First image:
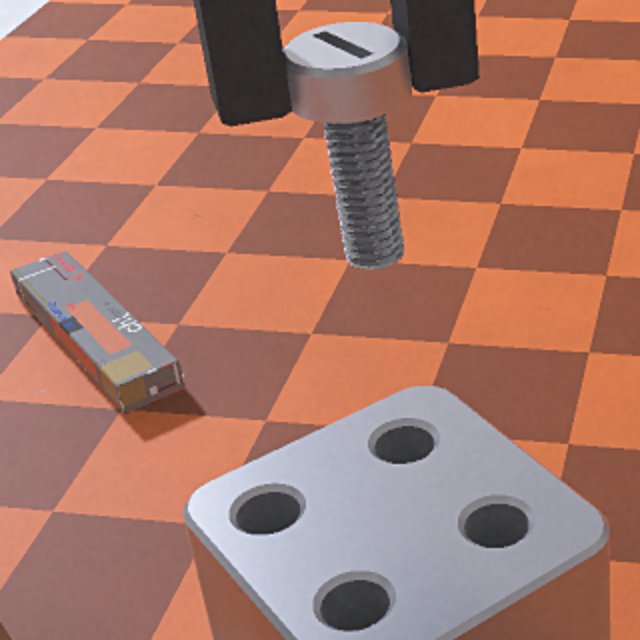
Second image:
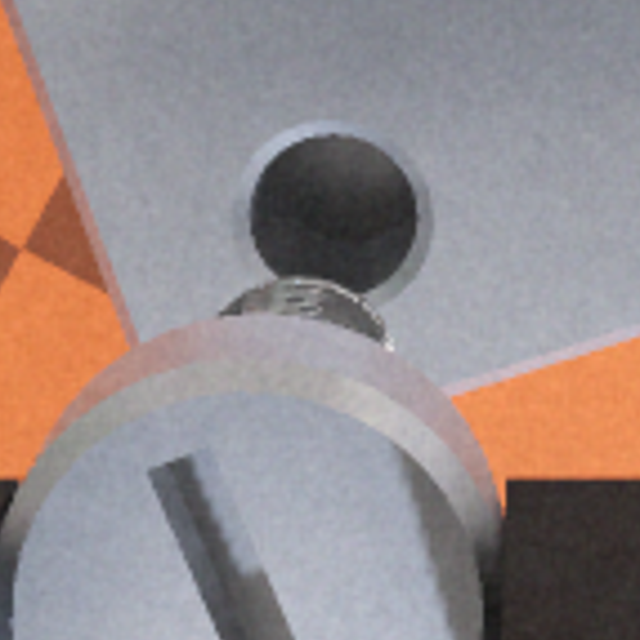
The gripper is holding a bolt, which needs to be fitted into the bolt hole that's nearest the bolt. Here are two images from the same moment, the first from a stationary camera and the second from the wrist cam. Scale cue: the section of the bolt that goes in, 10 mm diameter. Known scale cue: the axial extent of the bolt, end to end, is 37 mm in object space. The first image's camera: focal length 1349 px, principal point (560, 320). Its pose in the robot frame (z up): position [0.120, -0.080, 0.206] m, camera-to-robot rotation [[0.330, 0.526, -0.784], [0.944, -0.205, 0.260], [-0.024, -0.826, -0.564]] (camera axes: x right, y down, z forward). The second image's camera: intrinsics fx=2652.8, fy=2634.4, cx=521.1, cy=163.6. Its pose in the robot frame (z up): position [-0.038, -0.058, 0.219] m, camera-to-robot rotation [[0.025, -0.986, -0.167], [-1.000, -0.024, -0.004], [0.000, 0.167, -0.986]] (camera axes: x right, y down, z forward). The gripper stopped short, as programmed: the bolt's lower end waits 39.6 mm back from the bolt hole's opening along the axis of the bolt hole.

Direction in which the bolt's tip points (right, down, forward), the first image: [0.05, 0.82, 0.57]
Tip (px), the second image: (299, 369)
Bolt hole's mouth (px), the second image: (332, 219)
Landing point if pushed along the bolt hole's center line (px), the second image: (350, 221)
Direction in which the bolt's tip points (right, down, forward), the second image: [-0.03, -0.17, 0.99]

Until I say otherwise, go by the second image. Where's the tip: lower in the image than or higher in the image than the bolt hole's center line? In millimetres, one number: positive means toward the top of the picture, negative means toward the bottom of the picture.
-0.1
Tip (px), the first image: (375, 255)
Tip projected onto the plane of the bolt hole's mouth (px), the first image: (397, 441)
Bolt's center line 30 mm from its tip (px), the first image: (349, 89)
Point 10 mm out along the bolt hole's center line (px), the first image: (399, 396)
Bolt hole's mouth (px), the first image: (404, 440)

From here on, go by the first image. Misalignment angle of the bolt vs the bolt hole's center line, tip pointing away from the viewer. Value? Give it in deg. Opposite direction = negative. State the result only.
0.4

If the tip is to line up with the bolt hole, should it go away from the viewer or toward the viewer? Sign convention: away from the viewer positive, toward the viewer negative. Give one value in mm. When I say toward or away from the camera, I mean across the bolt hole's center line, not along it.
0.1
